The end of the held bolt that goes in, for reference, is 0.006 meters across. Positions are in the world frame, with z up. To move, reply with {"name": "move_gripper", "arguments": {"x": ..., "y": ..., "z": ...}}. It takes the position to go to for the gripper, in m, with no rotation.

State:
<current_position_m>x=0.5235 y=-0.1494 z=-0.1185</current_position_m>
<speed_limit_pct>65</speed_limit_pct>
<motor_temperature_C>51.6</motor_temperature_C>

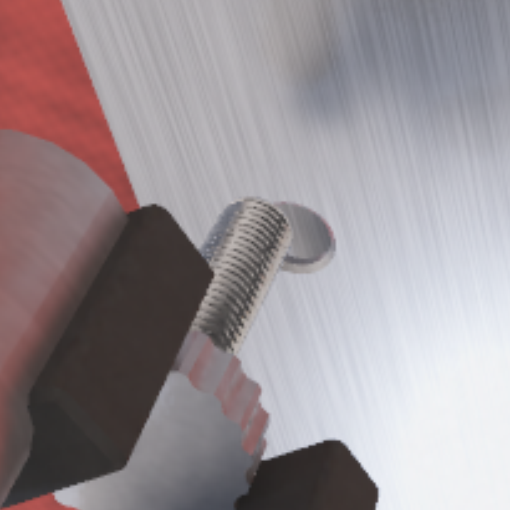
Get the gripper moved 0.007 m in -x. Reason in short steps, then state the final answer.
Now at x=0.5235 y=-0.1494 z=-0.1185
Move by x=-0.0070 y=0.0000 z=0.0000
x: 0.5235 - 0.0070 = 0.5165
y: -0.1494 + 0.0000 = -0.1494
z: -0.1185 + 0.0000 = -0.1185
Answer: {"name": "move_gripper", "arguments": {"x": 0.5165, "y": -0.1494, "z": -0.1185}}

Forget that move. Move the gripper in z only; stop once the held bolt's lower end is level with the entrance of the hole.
{"name": "move_gripper", "arguments": {"x": 0.5235, "y": -0.1494, "z": -0.1292}}
